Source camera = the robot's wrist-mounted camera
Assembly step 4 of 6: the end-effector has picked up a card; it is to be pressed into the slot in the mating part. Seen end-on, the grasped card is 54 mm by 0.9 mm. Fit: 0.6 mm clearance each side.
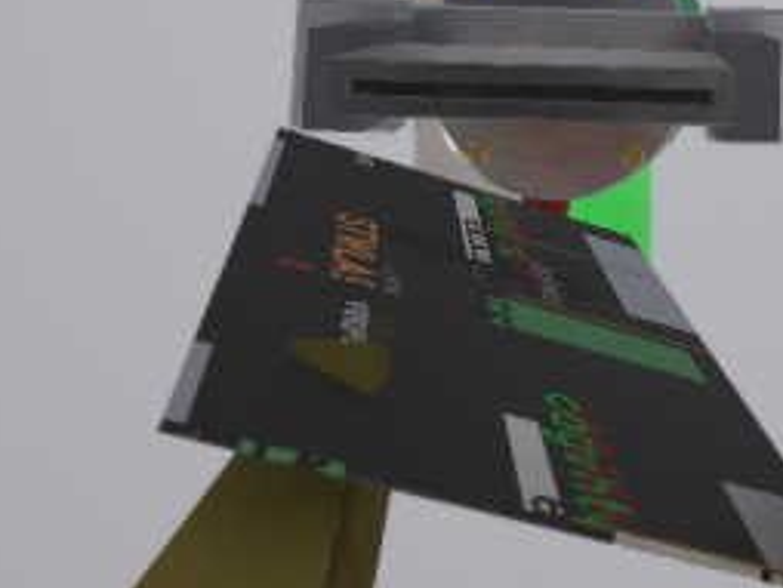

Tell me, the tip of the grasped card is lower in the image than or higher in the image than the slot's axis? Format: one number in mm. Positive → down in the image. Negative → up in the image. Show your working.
Tip at [459, 185], slot at [531, 92]
Gap along the axis ≈ 6.2 mm
Pushed straight in, it lands at [465, 178]
Its miss has a component of 85.4 px down in the image
Scale that way ≈ 6.74 px/mm
Offset = 85.4 / 6.74 = 12.7 mm
Final answer: 12.7

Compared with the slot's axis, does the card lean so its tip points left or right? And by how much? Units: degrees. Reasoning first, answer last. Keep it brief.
Tip at [459, 185]
50 mm back along its center line: [493, 320]
If it were straight, that would be at [388, 278]
The difference has a component of 103.7 px right
At about 9.92 px/mm, that's 103.7 / 9.92 = 10.5 mm
Its rear end leans asin(10.5 / 50) = 12° that way, so its tip points left
Final answer: left, 12°

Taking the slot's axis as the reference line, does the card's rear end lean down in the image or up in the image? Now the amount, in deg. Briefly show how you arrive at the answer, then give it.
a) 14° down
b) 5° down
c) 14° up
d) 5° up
Tip at [459, 185]
50 mm back along its center line: [493, 320]
If it were straight, that would be at [388, 278]
The difference has a component of 46.3 px down in the image
At about 10.29 px/mm, that's 46.3 / 10.29 = 4.5 mm
Its rear end leans asin(4.5 / 50) = 5° that way, so its tip points up in the image
Final answer: b

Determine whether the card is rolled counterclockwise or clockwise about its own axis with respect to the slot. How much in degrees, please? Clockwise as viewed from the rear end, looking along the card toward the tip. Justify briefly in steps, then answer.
Across its tip, its midline runs from [287, 132] to [621, 235]
Matched to the slot, that would run from [275, 189] to [631, 181]
So it's rolled about 18° clockwise
Final answer: clockwise, 18°

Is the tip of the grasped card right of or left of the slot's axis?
left

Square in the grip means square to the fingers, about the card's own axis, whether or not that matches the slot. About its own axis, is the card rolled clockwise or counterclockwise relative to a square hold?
clockwise
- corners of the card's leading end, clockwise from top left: [289, 129], [622, 233], [620, 238], [286, 135]
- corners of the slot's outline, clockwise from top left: [352, 80], [711, 90], [710, 104], [351, 94]
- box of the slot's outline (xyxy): [351, 80, 711, 104]
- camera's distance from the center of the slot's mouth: 17.4 cm
